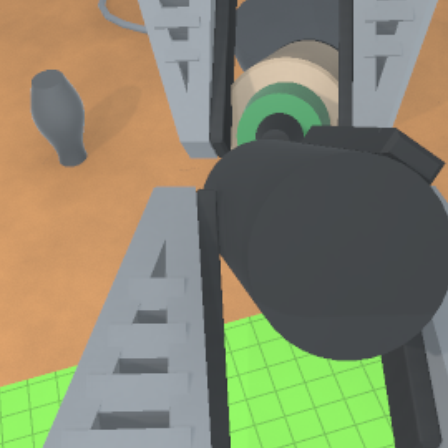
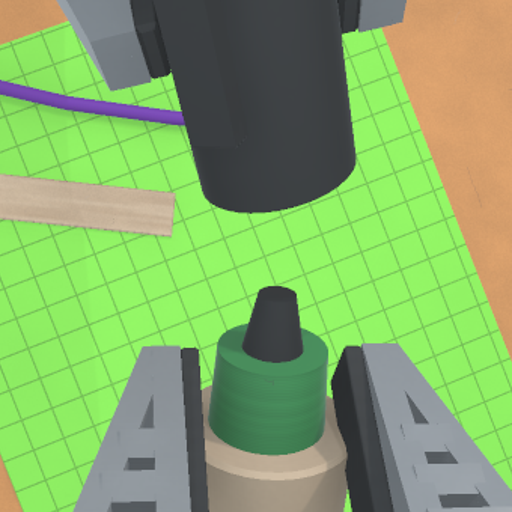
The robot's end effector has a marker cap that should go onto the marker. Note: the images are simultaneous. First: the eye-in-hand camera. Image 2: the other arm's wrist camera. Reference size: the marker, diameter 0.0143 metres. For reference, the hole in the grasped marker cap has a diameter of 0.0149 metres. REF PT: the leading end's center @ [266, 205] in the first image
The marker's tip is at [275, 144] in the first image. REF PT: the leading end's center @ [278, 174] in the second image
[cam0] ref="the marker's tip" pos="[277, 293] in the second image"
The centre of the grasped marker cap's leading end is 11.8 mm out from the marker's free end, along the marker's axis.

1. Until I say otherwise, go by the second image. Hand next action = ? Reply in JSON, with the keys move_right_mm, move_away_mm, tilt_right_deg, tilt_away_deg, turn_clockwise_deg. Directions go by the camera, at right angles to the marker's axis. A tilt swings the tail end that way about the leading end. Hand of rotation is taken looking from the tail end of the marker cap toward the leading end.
{"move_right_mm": 1.0, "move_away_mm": -5.9, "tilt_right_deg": 14, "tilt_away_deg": 10, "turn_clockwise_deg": 0}
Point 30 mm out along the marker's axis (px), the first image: [248, 190]
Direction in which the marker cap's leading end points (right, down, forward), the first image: [-0.12, -0.11, 0.99]
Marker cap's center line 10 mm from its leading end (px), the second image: [261, 87]
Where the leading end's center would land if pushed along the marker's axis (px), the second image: [270, 272]
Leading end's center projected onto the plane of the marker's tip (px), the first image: [275, 186]

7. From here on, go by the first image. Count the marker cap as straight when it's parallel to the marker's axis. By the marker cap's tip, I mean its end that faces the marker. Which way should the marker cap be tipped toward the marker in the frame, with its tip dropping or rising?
rising

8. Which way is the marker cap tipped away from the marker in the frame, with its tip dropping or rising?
dropping
